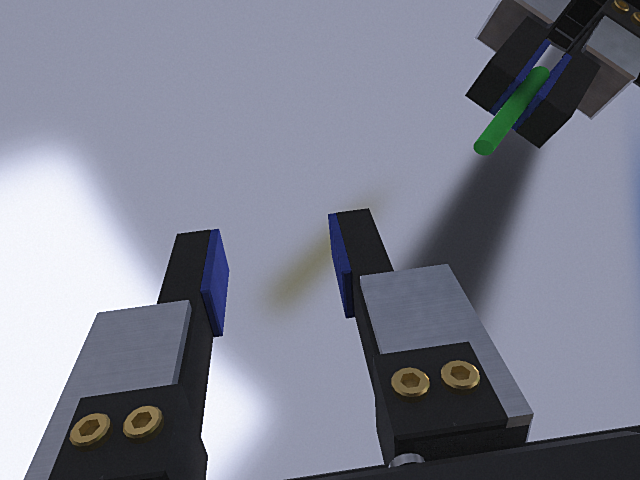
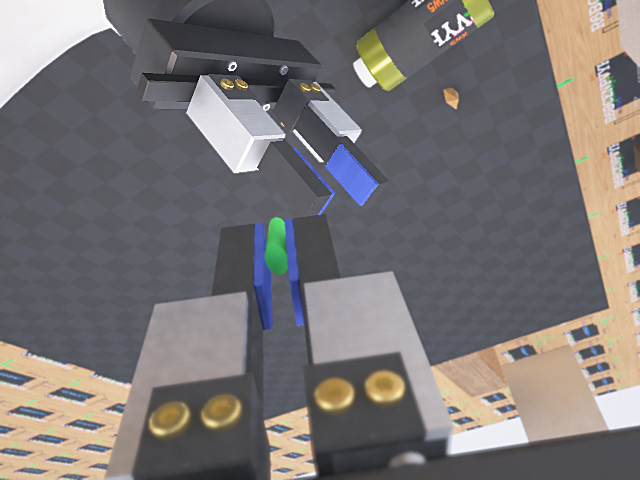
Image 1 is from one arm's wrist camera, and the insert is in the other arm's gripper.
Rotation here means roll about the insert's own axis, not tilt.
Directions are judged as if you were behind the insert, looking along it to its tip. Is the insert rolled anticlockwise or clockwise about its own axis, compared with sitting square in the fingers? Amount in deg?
Anticlockwise, 11°

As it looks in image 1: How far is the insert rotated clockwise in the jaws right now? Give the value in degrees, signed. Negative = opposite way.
11

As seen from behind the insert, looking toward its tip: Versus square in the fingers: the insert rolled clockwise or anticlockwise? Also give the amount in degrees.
Anticlockwise, 11°

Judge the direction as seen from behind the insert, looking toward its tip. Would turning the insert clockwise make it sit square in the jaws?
Yes

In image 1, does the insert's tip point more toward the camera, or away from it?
Toward
